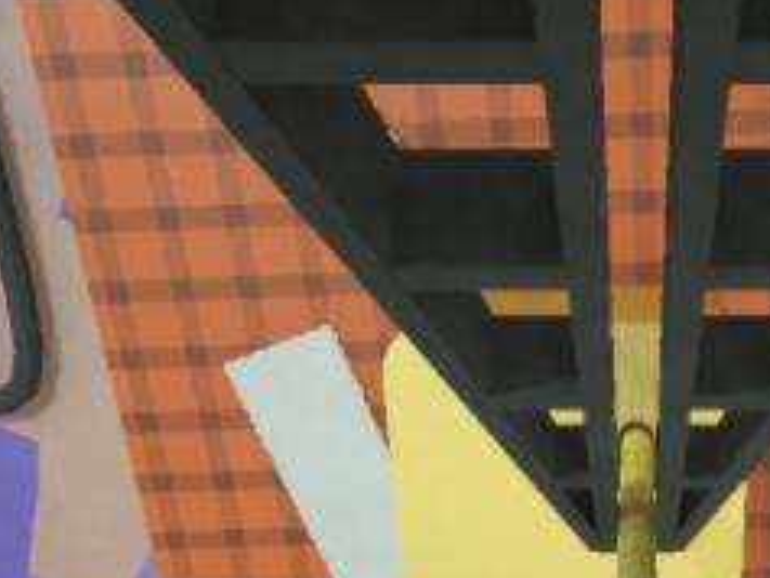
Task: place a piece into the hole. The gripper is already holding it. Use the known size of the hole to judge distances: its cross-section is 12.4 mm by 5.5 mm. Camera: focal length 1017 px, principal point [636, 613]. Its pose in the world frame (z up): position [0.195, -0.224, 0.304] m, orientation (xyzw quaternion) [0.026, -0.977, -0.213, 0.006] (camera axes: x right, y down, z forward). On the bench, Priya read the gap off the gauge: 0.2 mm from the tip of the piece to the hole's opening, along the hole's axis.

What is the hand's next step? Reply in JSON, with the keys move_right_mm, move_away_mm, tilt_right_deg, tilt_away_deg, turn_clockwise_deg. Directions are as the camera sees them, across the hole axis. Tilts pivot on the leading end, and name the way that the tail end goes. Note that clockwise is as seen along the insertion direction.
{"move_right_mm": 0.0, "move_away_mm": -0.3, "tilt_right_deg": 0, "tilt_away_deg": 0, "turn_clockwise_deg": 0}
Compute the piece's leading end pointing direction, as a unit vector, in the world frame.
[0.00, 0.00, -1.00]
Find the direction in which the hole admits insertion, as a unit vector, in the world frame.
[0.00, 0.00, -1.00]
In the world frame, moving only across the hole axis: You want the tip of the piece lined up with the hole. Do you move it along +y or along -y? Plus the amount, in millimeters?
-y, 0.3 mm
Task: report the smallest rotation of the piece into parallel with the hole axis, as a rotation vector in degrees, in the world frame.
[0, 0, 0]
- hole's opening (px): [636, 460]
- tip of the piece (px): [636, 463]
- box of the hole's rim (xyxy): [620, 424, 653, 496]
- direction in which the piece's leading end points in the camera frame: [0.00, -0.42, 0.91]
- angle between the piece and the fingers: 41°
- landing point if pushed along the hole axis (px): [636, 462]
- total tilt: 0°
